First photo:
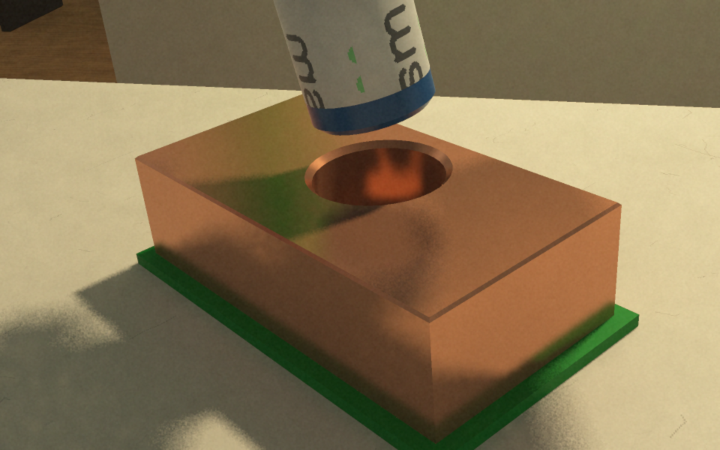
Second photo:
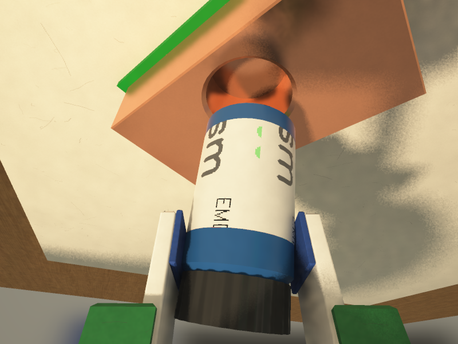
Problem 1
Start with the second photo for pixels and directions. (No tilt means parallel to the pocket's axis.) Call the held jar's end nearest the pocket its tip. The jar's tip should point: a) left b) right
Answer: a
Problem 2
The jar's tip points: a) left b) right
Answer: b
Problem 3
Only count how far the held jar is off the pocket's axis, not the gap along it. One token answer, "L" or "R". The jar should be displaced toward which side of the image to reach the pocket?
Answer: L
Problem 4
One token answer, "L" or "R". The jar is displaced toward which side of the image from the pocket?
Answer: R
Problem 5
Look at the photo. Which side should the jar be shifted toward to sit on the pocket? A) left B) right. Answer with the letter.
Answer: A
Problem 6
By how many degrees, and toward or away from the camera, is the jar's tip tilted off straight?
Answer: 10 degrees, toward the camera.
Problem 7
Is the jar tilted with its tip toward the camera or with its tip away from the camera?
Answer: It's tilted 10° with its tip toward the camera.
